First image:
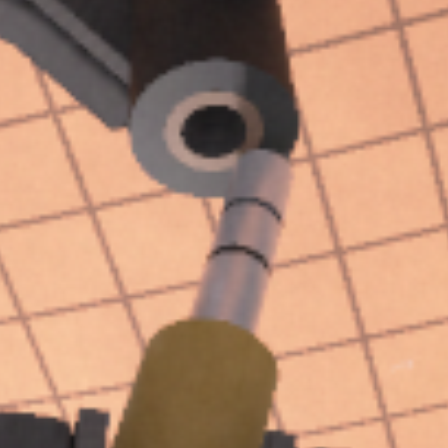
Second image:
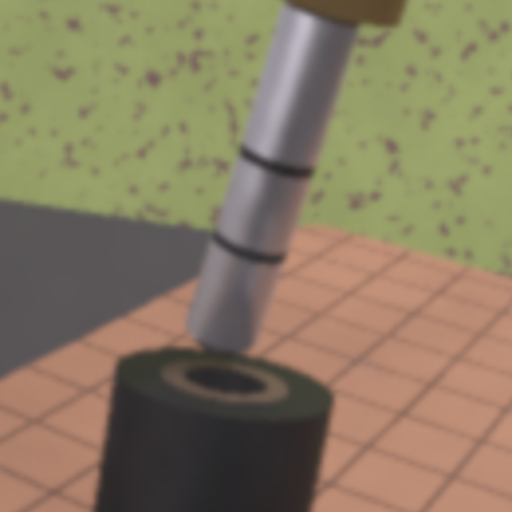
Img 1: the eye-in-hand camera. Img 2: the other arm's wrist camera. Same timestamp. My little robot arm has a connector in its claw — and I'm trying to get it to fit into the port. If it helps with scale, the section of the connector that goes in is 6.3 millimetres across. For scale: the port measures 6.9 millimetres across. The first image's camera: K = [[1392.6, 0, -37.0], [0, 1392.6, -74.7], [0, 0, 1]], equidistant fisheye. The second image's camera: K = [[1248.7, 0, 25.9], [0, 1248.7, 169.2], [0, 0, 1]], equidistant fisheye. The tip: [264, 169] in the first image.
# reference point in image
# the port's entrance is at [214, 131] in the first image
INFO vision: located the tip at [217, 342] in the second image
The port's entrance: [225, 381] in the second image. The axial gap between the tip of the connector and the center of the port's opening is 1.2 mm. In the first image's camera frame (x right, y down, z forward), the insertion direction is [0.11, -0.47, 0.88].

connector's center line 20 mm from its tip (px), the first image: [231, 294]
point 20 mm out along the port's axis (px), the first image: [222, 260]
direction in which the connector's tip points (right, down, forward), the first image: [0.33, -0.44, 0.84]
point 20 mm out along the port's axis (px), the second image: [264, 131]
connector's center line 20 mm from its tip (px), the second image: [289, 122]
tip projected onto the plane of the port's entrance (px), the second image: [215, 356]
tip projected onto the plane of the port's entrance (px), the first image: [264, 162]
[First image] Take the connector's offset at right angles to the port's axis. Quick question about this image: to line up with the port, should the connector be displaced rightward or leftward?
It should be displaced leftward.
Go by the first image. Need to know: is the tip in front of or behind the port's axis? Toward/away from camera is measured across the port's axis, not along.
behind
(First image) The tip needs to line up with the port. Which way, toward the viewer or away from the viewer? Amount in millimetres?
4.7 mm toward
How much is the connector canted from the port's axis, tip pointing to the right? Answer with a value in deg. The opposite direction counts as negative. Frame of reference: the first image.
13
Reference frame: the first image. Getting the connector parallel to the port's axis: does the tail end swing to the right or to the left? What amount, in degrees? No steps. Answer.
13° right
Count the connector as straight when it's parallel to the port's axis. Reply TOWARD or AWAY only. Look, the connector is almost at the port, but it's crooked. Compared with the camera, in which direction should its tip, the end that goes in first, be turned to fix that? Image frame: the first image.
TOWARD
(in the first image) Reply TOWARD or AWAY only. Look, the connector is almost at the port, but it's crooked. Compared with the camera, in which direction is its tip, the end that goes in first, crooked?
AWAY
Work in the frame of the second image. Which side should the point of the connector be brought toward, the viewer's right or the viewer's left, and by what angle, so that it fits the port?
The viewer's right, 9°
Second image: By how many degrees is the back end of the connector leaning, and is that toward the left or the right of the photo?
9°, toward the right.
